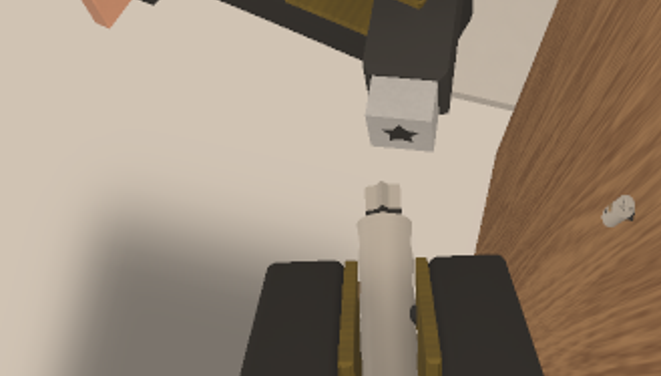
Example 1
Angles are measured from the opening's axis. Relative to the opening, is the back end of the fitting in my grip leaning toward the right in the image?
Yes
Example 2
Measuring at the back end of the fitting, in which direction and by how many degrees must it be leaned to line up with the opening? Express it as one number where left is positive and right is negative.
+10°
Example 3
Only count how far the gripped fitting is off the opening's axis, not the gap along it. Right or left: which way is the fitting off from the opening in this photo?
It's off to the left.
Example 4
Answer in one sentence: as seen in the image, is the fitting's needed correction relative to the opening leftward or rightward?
Its needed correction is rightward.
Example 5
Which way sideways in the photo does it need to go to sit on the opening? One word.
right
